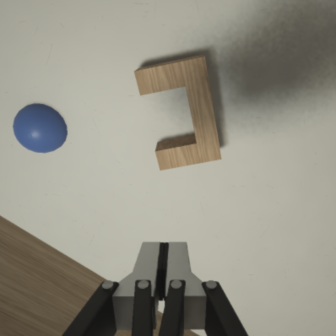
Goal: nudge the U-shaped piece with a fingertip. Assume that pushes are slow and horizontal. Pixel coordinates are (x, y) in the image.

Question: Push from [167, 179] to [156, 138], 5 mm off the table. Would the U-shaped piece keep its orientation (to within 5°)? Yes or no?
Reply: No
